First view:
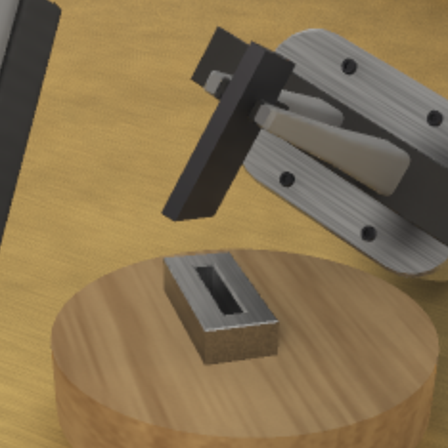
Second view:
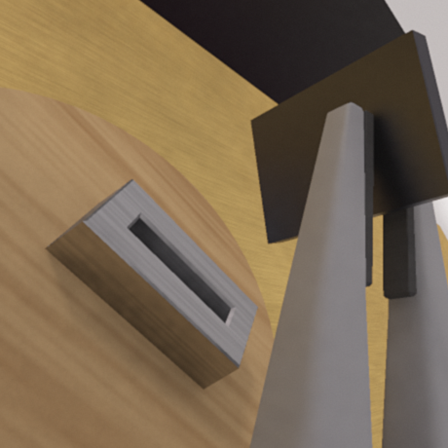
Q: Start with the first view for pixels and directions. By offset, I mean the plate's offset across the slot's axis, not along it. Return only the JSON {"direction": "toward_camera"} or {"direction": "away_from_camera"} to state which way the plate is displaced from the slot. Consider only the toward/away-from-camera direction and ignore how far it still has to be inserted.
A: {"direction": "toward_camera"}
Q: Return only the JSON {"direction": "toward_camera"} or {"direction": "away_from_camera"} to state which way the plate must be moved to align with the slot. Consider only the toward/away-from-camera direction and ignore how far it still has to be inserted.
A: {"direction": "away_from_camera"}
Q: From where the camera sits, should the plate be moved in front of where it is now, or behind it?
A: behind
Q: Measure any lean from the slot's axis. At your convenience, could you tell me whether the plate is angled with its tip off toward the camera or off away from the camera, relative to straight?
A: Toward
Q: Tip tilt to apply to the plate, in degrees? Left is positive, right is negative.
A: -26°
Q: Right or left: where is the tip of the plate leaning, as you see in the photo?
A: left
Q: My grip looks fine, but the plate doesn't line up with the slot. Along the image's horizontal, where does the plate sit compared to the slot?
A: To the left of it.
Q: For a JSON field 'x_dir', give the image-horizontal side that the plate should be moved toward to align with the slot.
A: right
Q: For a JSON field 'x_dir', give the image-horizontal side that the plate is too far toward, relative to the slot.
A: left
